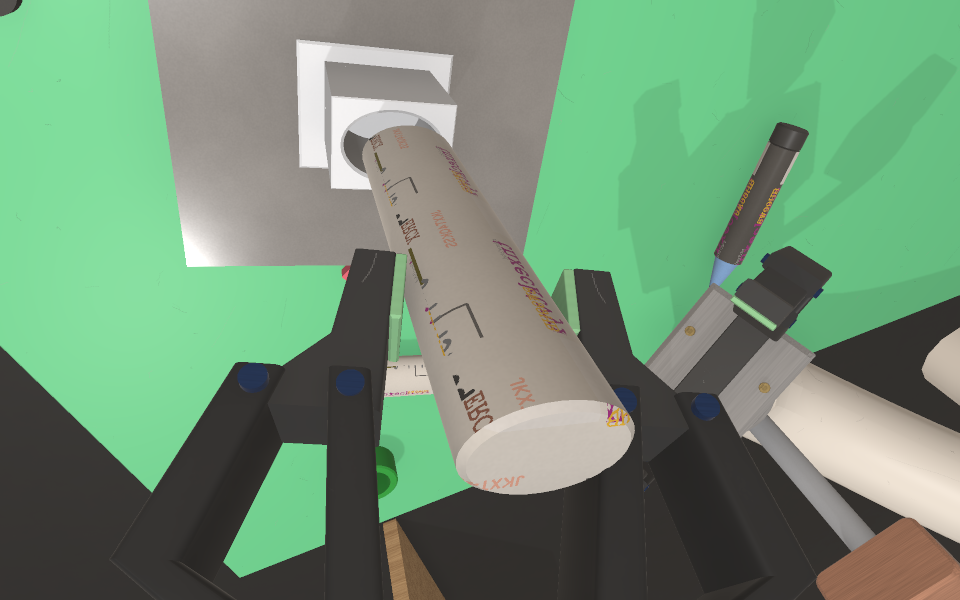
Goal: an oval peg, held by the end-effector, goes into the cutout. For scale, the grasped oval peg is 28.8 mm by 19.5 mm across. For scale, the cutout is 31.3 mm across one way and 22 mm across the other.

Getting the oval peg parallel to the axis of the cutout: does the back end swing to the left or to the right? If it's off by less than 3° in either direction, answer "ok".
ok
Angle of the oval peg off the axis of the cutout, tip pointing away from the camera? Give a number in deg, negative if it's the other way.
-1
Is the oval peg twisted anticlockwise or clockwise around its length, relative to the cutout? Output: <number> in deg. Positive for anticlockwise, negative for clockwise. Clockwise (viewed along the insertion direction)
0
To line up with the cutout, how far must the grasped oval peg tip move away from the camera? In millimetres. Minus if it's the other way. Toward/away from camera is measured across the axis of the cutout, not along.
-2.5
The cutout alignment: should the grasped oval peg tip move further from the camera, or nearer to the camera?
Nearer
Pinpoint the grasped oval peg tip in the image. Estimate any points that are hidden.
[407, 154]
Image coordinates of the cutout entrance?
[393, 147]
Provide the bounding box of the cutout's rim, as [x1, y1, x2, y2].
[344, 113, 441, 180]
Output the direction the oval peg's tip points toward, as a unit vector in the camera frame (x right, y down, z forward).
[-0.27, -0.55, 0.79]
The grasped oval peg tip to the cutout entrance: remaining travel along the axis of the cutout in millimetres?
3.7 mm
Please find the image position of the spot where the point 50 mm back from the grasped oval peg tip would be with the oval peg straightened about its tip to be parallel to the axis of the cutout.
[439, 224]
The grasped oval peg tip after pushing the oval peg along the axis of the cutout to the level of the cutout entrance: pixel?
[406, 150]
